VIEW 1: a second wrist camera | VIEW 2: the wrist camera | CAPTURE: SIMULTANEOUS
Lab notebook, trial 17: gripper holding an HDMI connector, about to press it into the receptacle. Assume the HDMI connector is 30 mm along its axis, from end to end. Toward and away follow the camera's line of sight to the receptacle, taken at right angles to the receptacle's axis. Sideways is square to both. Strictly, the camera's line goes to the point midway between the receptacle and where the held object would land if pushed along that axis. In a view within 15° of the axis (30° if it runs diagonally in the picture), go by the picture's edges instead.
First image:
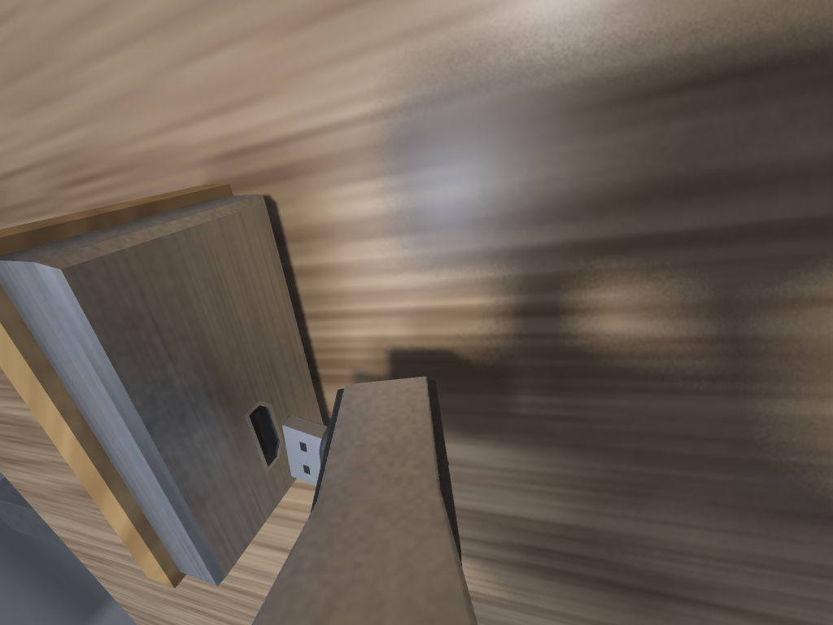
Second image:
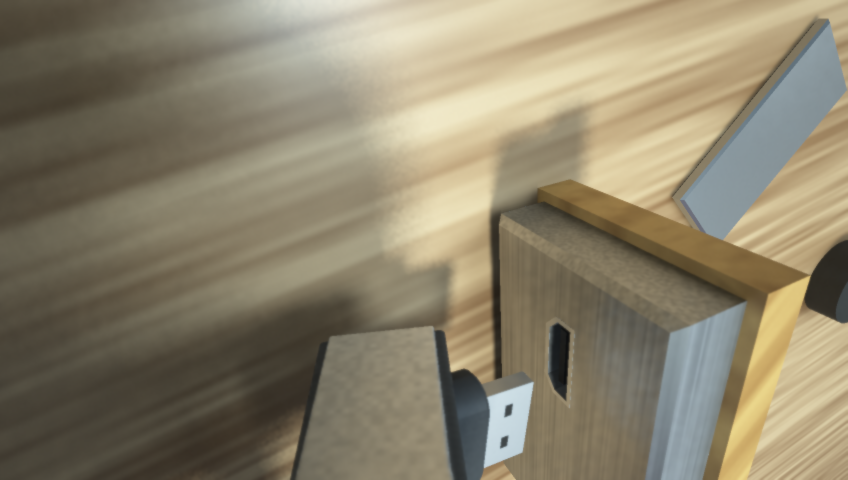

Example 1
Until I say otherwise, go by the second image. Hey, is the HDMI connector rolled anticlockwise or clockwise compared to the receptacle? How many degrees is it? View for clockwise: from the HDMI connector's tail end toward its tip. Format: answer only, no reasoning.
0°
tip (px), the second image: (520,408)
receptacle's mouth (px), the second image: (558,359)
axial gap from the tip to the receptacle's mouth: 10 mm
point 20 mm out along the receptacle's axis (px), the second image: (453,403)

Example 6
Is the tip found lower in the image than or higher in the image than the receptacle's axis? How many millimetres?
5 mm lower

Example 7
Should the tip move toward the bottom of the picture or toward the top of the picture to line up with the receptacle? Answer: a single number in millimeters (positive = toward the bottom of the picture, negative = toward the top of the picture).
-5
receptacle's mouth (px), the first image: (266,433)

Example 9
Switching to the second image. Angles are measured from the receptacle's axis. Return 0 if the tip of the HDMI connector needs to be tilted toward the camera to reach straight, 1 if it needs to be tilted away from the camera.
0

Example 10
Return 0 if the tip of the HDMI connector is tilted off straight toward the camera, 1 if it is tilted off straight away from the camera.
1
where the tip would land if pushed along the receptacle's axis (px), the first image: (252,433)

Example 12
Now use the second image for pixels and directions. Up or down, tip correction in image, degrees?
Up 4°

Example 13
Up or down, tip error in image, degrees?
Down 4°
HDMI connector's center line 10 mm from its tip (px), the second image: (466,427)
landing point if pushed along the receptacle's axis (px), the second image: (570,385)
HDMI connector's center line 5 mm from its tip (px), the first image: (315,450)
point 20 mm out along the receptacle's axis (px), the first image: (349,451)
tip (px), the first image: (293,442)
